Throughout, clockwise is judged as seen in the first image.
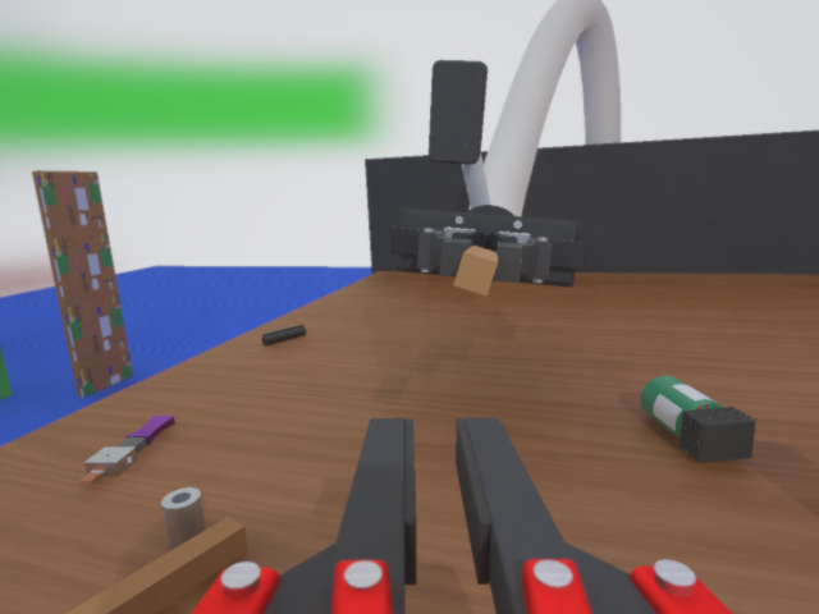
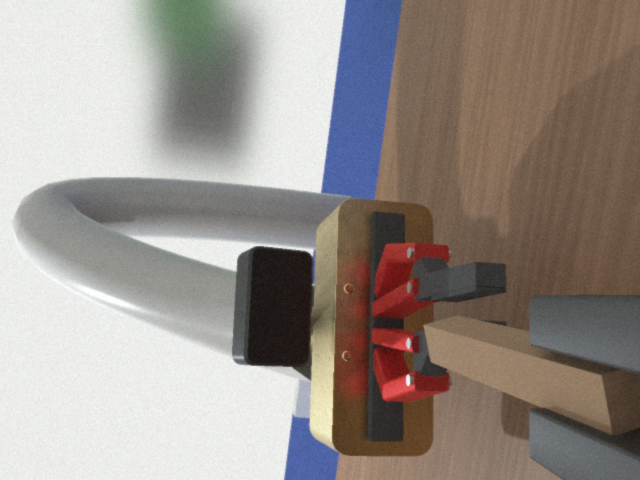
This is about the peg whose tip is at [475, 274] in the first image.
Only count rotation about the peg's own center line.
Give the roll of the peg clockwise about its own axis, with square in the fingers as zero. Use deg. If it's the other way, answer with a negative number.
12
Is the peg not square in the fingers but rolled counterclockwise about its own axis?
No
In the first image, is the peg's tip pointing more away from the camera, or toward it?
Toward
